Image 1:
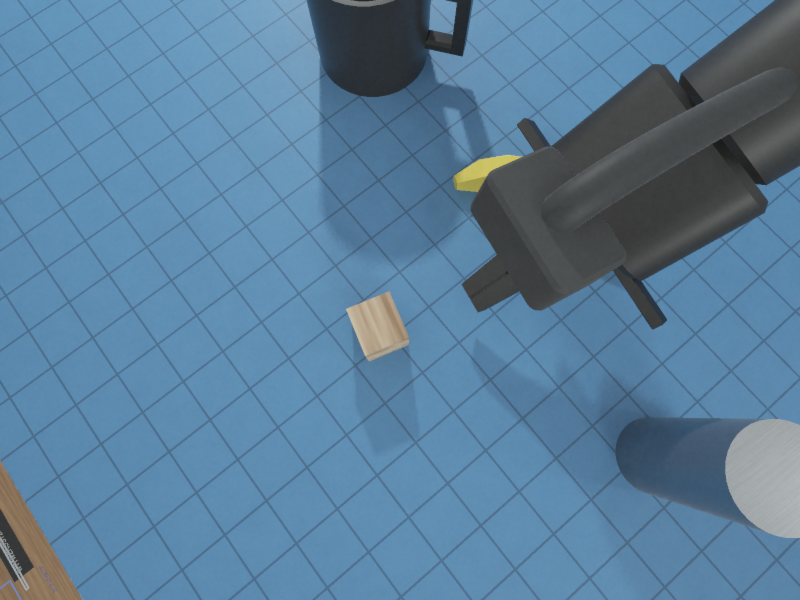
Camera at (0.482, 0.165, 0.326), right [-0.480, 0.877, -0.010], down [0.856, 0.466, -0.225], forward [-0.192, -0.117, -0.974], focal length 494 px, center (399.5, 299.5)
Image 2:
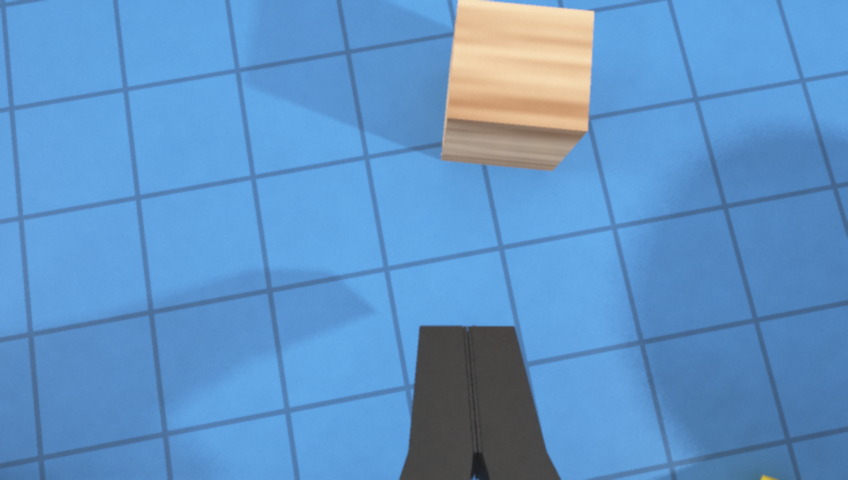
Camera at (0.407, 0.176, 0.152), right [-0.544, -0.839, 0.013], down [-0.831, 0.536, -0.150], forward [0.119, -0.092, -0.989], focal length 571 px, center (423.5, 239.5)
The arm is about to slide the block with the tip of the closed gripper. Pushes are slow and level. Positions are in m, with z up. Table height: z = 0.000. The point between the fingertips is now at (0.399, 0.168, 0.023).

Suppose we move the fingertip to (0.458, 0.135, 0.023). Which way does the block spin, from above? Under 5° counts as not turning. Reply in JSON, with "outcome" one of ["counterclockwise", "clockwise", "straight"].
{"outcome": "clockwise"}

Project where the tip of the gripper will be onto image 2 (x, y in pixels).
(446, 53)

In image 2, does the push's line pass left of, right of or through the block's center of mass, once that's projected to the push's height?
Left of it

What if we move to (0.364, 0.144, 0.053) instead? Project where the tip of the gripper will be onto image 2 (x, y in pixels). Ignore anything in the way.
(715, 441)

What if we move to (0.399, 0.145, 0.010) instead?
(537, 288)

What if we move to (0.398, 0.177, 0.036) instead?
(435, 370)

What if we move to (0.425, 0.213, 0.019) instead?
(236, 352)
